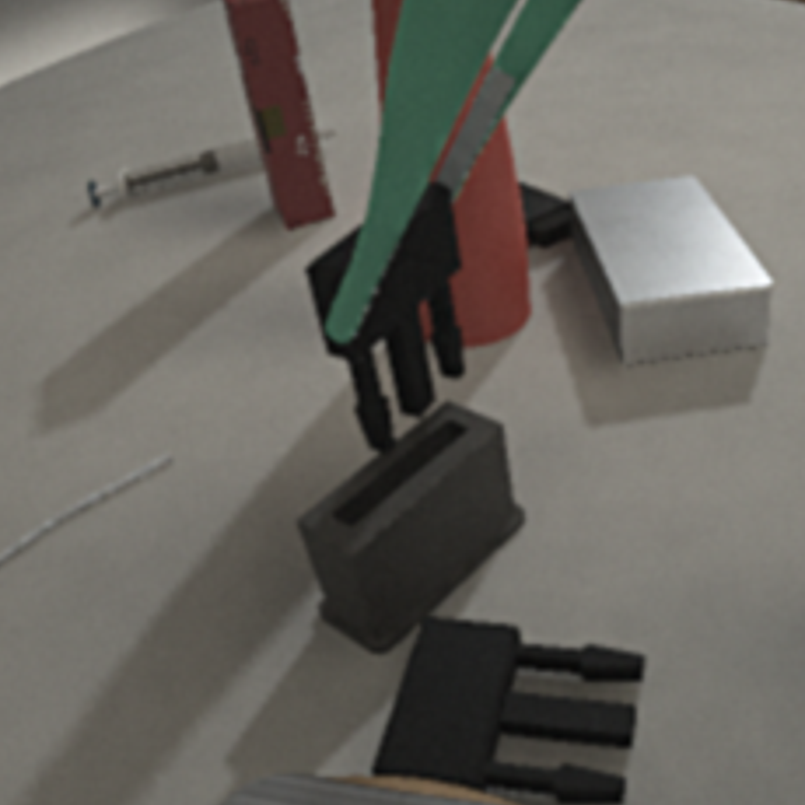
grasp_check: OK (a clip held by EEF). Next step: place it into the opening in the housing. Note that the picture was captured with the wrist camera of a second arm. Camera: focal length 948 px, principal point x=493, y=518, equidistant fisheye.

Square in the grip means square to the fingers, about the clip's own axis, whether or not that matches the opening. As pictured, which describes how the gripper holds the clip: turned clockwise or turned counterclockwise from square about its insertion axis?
It's held turned clockwise from square.

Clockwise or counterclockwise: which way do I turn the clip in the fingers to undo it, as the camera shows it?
counterclockwise

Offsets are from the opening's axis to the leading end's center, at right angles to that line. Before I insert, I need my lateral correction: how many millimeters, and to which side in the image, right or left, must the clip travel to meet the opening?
6 mm, left

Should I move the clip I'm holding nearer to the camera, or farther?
I should move it nearer.

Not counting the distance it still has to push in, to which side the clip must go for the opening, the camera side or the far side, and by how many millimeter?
To the camera side, 15 mm.

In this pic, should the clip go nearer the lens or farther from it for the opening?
Nearer

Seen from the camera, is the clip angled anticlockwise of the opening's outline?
Yes
